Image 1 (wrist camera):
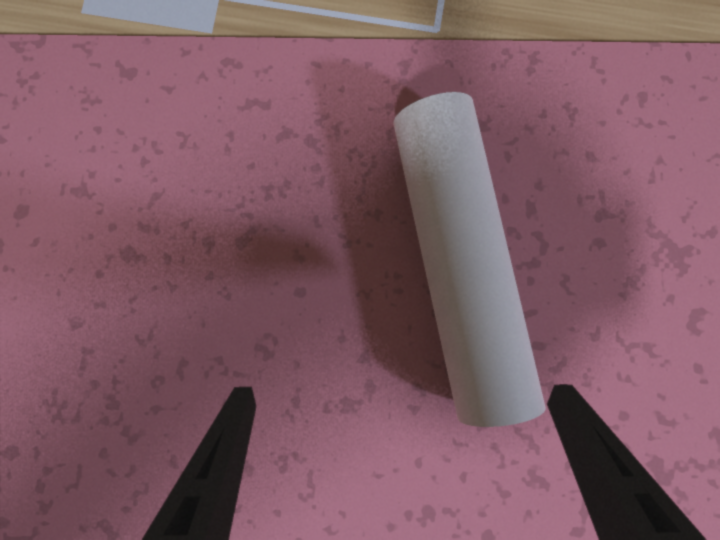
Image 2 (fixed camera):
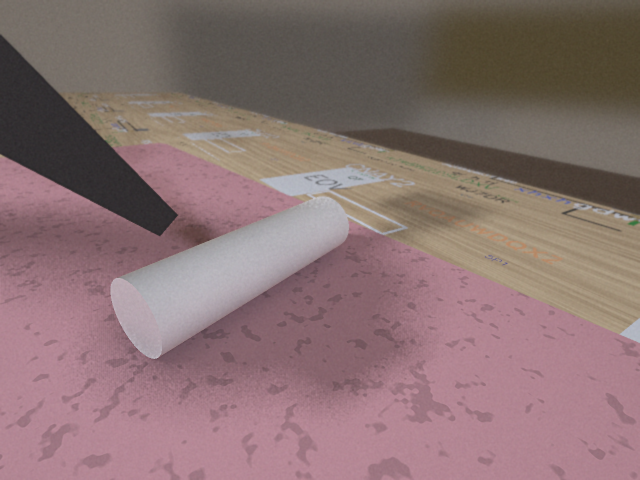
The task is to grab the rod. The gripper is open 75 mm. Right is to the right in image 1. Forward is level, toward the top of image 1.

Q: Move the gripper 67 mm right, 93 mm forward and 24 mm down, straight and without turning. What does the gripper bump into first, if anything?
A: The rod

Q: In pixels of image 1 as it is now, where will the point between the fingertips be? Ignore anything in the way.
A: (594, 91)

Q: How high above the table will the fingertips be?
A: 20 mm
